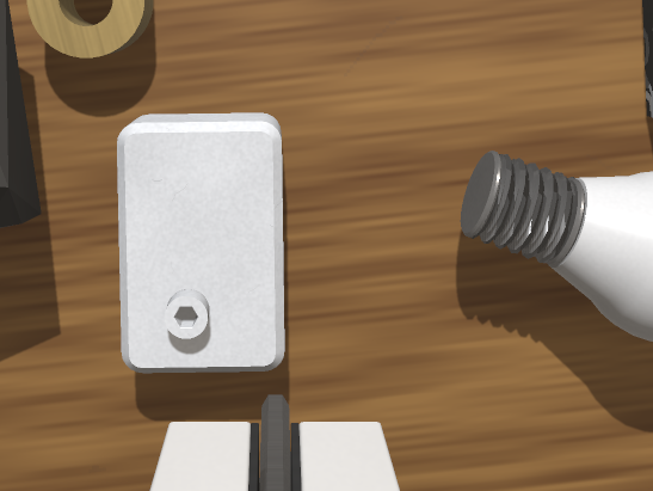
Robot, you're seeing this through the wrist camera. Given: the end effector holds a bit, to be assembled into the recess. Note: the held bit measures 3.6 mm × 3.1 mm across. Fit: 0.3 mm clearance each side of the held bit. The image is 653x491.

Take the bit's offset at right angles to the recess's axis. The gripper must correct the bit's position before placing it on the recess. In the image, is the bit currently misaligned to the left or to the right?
To the right
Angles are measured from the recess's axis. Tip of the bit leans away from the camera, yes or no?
No
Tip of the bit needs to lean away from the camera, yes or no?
Yes
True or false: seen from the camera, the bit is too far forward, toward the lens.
True
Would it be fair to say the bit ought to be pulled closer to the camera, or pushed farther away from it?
pushed
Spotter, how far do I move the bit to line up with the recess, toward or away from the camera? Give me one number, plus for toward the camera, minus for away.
-5.2 mm
